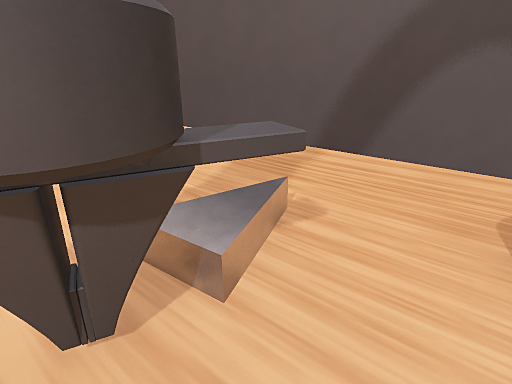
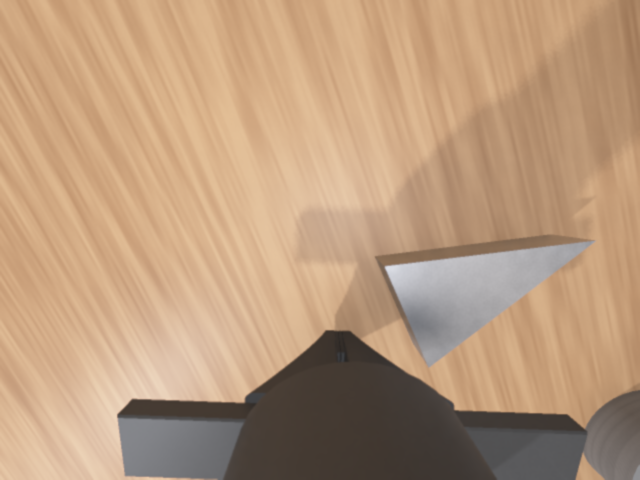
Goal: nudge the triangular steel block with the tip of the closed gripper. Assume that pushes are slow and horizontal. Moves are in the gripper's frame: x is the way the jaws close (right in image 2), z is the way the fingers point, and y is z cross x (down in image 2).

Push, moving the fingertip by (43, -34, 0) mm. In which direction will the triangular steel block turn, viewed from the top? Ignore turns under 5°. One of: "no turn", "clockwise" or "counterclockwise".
clockwise

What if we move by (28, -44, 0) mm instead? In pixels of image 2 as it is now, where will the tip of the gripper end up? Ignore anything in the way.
(402, 256)

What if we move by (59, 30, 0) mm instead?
(450, 399)

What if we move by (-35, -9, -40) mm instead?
(232, 391)

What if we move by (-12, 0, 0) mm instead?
(313, 341)
